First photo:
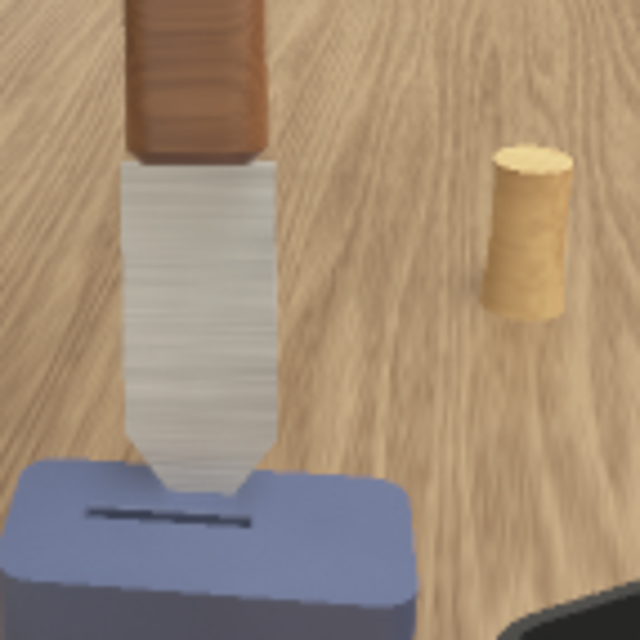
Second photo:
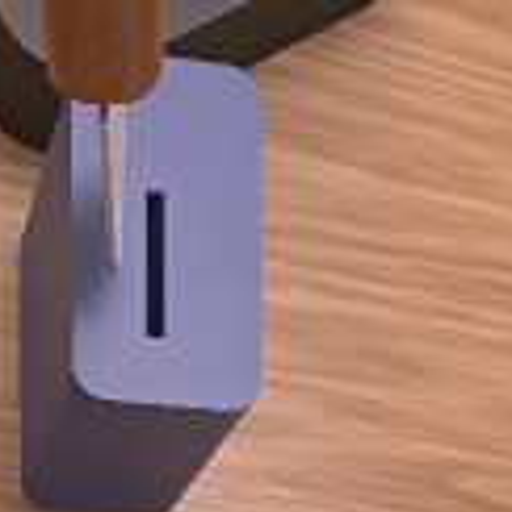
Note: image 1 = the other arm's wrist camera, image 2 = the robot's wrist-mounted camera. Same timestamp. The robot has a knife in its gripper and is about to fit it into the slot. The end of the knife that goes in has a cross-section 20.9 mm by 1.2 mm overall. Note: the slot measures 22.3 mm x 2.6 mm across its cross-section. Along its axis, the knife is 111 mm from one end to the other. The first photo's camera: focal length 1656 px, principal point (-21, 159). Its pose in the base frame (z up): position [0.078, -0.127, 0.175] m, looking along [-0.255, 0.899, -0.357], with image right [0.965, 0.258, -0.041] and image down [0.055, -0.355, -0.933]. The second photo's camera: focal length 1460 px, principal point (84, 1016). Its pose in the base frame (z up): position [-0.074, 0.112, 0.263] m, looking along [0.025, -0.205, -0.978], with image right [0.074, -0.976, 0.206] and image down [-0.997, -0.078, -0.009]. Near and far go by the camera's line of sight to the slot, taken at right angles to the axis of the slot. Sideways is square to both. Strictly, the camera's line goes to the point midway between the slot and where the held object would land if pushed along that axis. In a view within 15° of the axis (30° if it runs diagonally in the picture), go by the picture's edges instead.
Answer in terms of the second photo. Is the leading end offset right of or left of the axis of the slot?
Left

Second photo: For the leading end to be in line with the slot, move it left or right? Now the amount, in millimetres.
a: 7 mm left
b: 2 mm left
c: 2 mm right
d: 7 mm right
d

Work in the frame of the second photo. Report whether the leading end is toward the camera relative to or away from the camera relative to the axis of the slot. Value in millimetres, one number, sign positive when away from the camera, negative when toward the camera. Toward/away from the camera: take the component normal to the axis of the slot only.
1

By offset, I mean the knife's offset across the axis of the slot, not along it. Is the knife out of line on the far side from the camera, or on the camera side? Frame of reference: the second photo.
On the far side from the camera, 1 mm.

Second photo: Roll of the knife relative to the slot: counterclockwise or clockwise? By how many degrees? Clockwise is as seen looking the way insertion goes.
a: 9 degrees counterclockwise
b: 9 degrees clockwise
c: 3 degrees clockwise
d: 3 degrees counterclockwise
c

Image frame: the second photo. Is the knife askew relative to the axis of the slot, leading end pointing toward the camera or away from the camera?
Away

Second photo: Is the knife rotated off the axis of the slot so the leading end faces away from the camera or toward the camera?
Away

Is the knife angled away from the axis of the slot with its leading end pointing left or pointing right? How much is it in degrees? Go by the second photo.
13 degrees right

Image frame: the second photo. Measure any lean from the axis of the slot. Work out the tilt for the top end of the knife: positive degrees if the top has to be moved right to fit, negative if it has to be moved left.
+13°
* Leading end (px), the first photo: (201, 491)
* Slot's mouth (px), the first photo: (168, 515)
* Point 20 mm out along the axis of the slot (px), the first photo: (168, 385)
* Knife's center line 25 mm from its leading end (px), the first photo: (199, 314)
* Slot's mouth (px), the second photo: (155, 263)
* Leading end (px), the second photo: (119, 231)
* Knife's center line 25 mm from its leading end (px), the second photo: (113, 136)
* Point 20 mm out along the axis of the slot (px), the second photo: (192, 190)
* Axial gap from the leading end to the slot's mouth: 0 mm
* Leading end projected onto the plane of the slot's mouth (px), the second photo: (118, 232)
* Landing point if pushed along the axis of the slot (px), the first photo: (201, 494)

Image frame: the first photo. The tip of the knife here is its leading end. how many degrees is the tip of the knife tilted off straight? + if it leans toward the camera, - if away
+15°

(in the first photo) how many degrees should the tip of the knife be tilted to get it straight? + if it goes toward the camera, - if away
-15°

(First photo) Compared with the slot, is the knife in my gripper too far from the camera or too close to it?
It's too far from the camera.

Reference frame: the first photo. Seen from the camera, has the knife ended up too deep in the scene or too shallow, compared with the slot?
Too deep
